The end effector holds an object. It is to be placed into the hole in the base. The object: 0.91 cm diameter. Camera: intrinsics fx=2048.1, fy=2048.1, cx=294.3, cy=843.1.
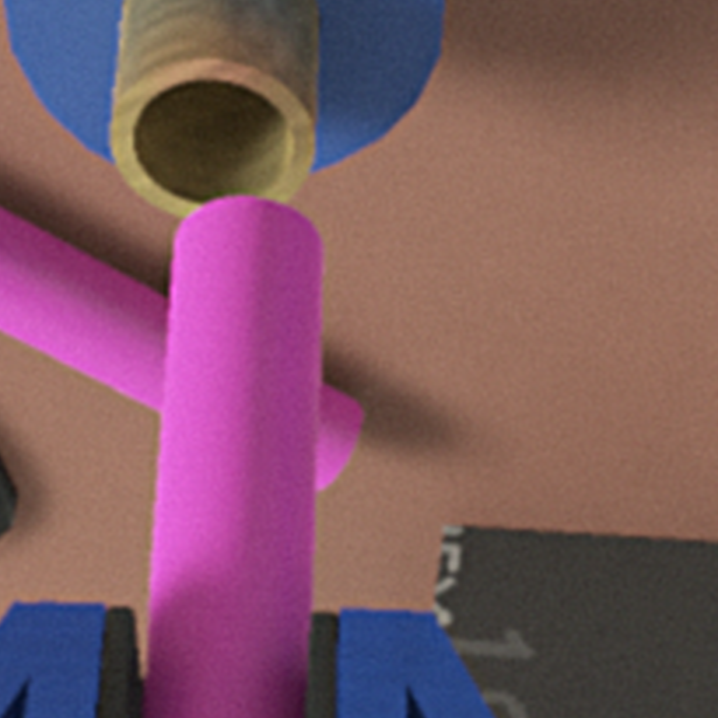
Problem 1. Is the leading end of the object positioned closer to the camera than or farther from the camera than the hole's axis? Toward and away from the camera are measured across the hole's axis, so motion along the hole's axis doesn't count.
Farther

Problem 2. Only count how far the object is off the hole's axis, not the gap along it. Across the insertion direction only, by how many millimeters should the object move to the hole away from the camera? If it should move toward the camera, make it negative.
-3.0 mm

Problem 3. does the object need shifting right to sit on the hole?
no

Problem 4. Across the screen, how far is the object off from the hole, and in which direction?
2.6 mm to the right

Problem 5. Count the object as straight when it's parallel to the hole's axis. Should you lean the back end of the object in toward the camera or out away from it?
toward

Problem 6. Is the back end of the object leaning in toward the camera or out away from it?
away

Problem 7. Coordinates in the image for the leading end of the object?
[249, 249]

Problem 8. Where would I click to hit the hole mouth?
[212, 144]

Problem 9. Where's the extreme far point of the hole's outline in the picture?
[209, 205]

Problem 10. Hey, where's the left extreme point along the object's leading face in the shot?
[175, 244]

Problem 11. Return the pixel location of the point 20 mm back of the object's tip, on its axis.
[235, 523]

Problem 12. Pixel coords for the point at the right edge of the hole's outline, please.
[292, 150]

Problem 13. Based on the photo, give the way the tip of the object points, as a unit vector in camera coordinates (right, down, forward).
[0.03, -0.90, 0.43]

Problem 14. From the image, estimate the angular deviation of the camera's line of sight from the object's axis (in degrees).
48.2

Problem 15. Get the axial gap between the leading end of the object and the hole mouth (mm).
5.5

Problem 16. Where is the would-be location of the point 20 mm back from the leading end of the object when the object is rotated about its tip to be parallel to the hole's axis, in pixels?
[235, 508]

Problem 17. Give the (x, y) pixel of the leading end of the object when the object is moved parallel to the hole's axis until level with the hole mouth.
[253, 185]
